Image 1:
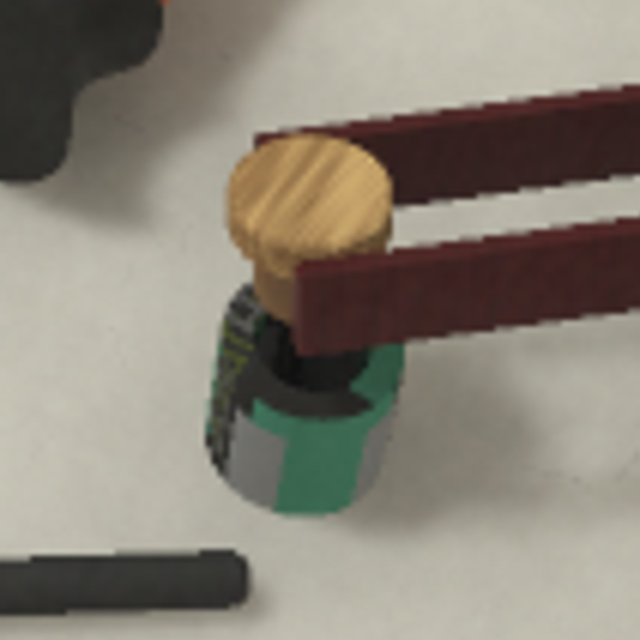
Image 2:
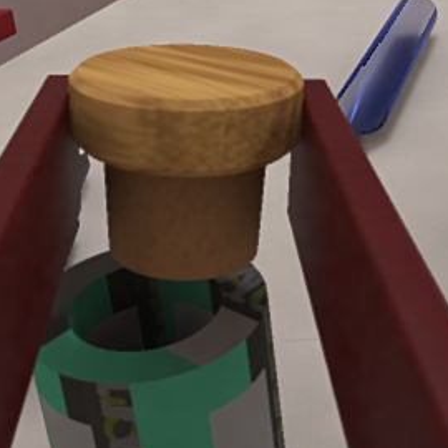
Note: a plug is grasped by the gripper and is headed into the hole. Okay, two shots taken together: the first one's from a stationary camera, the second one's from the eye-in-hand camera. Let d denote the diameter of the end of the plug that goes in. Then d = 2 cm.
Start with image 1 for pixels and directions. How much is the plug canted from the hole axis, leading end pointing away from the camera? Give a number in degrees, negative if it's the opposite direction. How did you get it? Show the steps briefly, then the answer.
If it were straight, the plug would be seen about 38° from end-on
It's seen about 45° from end-on
Its rear end leans 45 - 38 = 7° further from the camera, so its leading end points nearer to the camera
Answer: -7
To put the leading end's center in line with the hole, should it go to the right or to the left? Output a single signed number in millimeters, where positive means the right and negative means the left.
+2.4
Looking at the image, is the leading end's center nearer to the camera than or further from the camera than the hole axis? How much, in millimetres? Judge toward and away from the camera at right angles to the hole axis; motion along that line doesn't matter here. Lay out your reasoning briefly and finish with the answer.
Image 1: leading end at [309, 286], hole at [312, 342]
Image 2: leading end at [183, 245], hole at [145, 303]
Let g be the gap along the axis, d the offset away from image 1's camera, and s the offset to the right in image 1
s ≈ -2.4 mm
In image 1 it looks 9.2 mm out along the axis: 0.6 g + 0.8 d = 9.2
In image 2 it looks 6.3 mm out along the axis: 0.84 g - 0.26 d - 0.48 s = 6.3
Solving: g = 7.9 mm, d = 5.6 mm
Answer: Further, 5.6 mm
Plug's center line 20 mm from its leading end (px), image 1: [309, 202]
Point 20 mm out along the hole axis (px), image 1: [326, 271]
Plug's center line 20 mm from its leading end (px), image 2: [186, 94]
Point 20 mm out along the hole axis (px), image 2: [121, 166]
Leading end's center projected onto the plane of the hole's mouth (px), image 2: [191, 297]
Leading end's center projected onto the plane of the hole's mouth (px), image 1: [304, 313]
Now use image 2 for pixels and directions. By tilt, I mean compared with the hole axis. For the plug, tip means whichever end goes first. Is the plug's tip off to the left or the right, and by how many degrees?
The left, 9°
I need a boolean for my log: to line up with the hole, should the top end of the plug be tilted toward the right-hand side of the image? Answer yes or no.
no
